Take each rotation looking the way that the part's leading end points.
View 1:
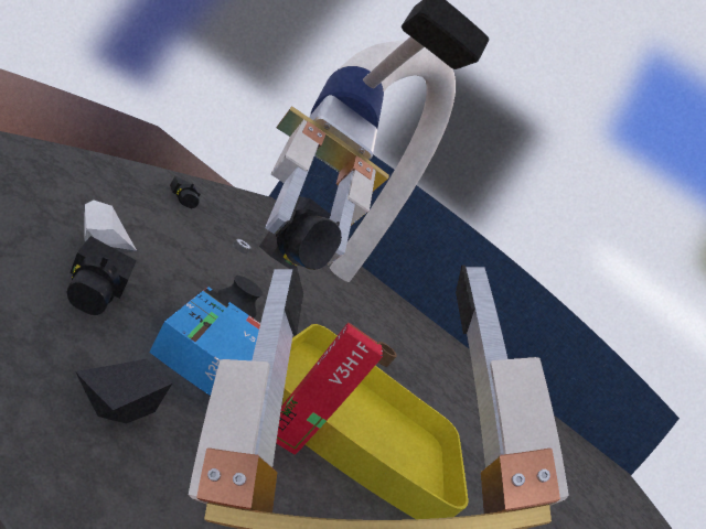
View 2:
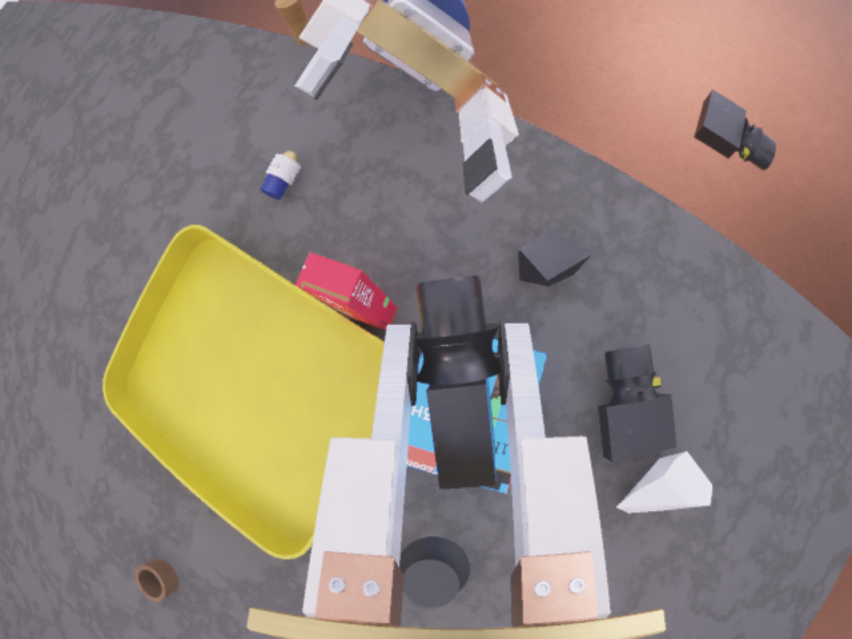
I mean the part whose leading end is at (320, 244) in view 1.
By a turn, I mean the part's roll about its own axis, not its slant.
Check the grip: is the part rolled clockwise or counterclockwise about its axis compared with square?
Counterclockwise

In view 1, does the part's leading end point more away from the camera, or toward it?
Toward
